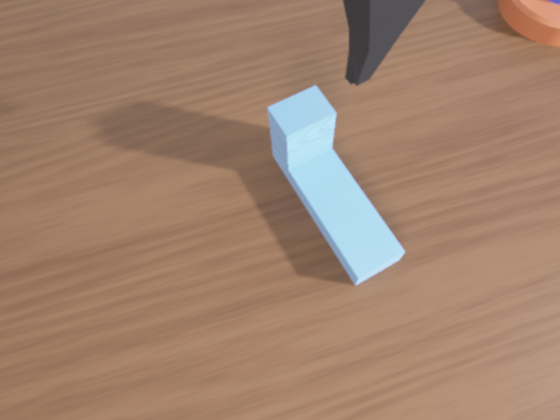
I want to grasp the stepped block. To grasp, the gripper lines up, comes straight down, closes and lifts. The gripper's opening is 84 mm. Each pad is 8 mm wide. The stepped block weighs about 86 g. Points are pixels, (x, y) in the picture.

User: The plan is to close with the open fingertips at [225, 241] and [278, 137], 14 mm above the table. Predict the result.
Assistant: A finger hits the stepped block on the way in.
